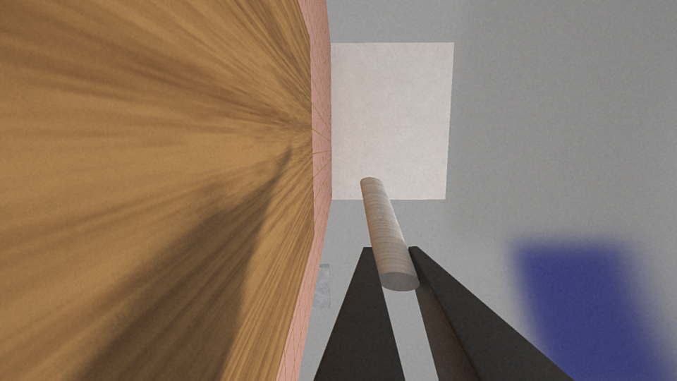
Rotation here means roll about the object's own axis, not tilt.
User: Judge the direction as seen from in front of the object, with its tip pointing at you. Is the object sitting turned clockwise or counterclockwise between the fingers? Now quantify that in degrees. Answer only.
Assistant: counterclockwise, 13.7°
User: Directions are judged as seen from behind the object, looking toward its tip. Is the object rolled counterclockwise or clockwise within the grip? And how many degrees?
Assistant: clockwise, 13.7°
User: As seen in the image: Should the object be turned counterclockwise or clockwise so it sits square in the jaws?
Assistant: counterclockwise
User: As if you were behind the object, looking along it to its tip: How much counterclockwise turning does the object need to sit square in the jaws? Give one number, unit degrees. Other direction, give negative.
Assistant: 13.7
